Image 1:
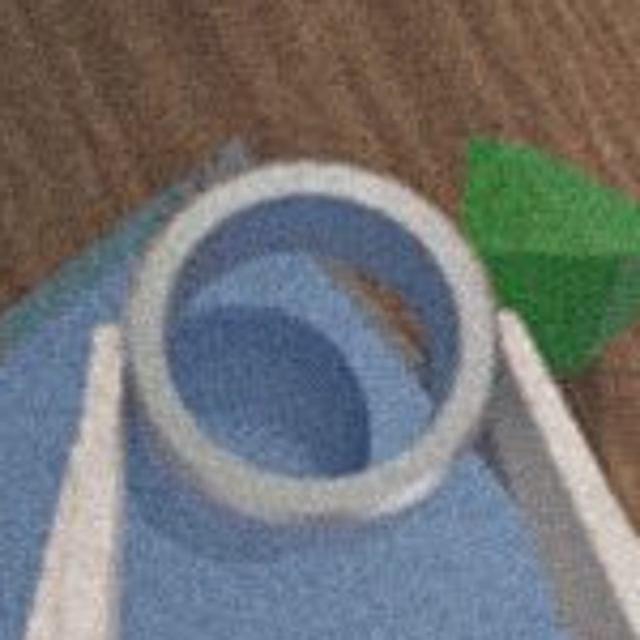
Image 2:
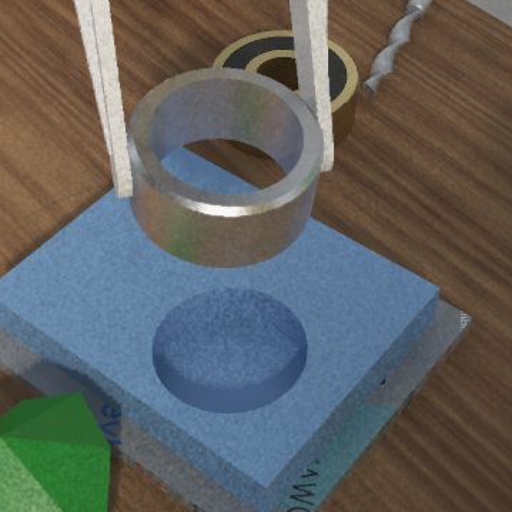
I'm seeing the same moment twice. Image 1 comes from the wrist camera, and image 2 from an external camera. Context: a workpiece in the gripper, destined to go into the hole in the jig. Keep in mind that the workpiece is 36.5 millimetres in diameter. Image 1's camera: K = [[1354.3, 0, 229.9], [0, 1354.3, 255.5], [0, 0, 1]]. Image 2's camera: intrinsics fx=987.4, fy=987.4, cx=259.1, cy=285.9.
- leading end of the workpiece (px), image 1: (299, 378)
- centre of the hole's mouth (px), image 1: (244, 431)
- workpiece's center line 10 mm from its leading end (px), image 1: (306, 351)
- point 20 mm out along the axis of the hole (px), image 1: (261, 415)
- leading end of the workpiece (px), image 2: (221, 192)
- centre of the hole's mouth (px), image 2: (229, 347)
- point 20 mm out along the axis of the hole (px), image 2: (226, 293)
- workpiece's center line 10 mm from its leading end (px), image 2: (224, 159)
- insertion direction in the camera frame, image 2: [0.01, 0.64, 0.77]
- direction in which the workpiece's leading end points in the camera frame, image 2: [-0.09, 0.55, 0.83]
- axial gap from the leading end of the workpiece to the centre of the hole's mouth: 51.9 mm
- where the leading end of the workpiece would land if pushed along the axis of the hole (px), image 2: (230, 348)
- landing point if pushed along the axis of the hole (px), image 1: (244, 429)

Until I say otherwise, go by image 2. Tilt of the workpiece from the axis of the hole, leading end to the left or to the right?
left

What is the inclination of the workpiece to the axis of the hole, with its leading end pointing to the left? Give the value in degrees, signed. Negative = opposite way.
6

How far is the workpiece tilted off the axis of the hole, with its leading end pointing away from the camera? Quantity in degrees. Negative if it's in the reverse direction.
7

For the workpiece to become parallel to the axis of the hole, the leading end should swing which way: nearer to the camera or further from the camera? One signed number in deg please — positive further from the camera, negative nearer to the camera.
-7
